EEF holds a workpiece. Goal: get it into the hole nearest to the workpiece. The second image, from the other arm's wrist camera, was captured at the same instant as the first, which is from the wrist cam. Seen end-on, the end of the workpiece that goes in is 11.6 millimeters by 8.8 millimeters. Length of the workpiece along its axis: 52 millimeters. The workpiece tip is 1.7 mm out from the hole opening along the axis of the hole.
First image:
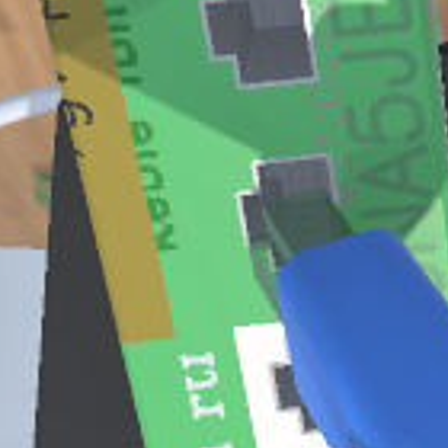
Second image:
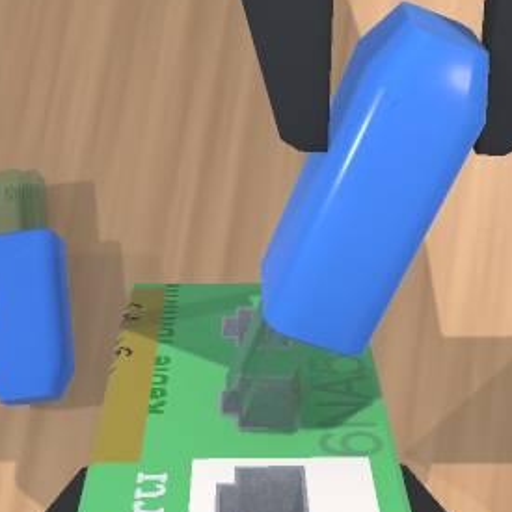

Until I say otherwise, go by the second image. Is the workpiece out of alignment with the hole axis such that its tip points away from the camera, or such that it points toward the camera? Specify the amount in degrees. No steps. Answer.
4° away

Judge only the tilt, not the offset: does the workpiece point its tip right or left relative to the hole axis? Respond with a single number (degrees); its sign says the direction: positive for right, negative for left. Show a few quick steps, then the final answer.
Tip at (265, 400)
50 mm back along its center line: (437, 41)
If it were straight, that would be at (267, 2)
The difference has a component of 169.2 px right
At about 9.46 px/mm, that's 169.2 / 9.46 = 17.9 mm
Its rear end leans asin(17.9 / 50) = 21° that way, so its tip points left
Answer: -21

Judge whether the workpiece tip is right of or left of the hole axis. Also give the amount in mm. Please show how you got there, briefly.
Tip at (265, 400), hole at (266, 401)
Gap along the axis ≈ 1.7 mm
Pushed straight in, it lands at (265, 411)
Its miss has a component of 1.4 px left
Scale that way ≈ 7.59 px/mm
Offset = 1.4 / 7.59 = 0.2 mm
Answer: 0.2 mm left

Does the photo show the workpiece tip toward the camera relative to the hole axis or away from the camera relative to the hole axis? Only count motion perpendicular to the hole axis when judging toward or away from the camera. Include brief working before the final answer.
The second image: tip at (265, 400), hole at (266, 401)
The first image: tip at (300, 241), hole at (300, 213)
Let g be the gap along the axis, d the offset away from the second image's camera, and s the offset to the right in the second image
s ≈ -0.2 mm
In the second image it looks 0.1 mm out along the axis: 0.85 g + 0.53 d = 0.1
In the first image it looks 2.9 mm out along the axis: 0.47 g - 0.86 d - 0.2 s = 2.9
Solving: g = 1.6 mm, d = -2.4 mm
Answer: toward
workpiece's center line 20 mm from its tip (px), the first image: (365, 342)
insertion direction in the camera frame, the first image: [-0.03, -0.47, 0.88]
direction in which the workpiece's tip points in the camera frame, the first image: [-0.39, -0.47, 0.79]
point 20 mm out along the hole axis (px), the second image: (267, 264)
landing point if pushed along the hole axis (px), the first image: (301, 233)
